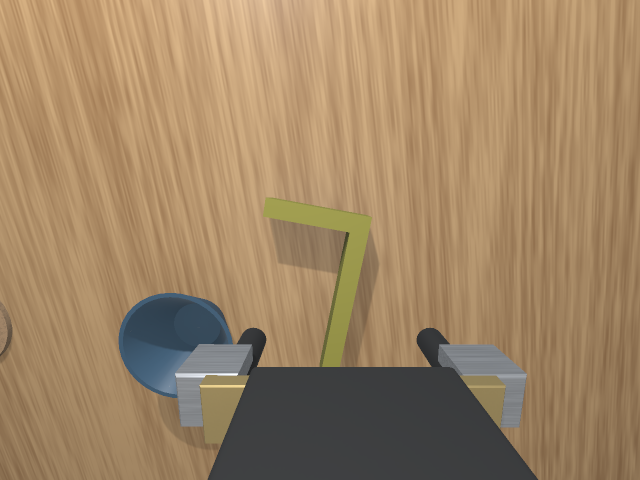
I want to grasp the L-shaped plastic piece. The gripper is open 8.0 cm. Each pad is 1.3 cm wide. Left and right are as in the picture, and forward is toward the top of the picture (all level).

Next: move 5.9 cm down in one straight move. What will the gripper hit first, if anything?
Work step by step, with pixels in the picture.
Path of the gripper's tip: (341, 337) to (335, 296)
Height above the table: 9.8 cm to 3.9 cm
Nothing is in the way.
Answer: Nothing
